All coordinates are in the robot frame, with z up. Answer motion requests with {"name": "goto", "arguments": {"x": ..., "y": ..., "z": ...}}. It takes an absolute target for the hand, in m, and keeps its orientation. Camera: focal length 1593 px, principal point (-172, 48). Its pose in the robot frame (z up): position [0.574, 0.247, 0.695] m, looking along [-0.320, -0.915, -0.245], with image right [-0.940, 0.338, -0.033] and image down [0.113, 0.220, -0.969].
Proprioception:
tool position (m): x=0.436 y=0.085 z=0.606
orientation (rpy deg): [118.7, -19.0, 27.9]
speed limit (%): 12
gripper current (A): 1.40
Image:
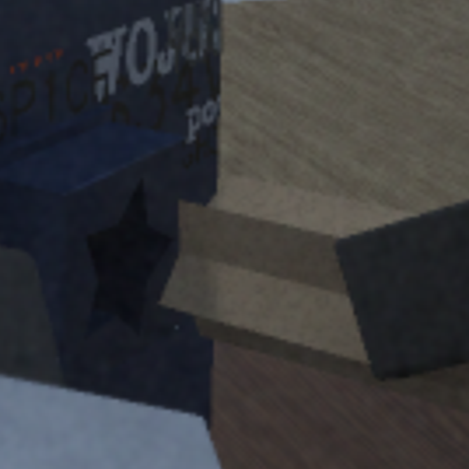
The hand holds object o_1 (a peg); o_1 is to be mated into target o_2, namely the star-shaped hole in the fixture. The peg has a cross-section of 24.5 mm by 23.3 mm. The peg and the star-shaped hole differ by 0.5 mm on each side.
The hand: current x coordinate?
0.436 m
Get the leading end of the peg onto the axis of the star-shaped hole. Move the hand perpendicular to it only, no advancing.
{"name": "goto", "arguments": {"x": 0.439, "y": 0.087, "z": 0.603}}
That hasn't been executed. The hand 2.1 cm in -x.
{"name": "goto", "arguments": {"x": 0.415, "y": 0.085, "z": 0.606}}
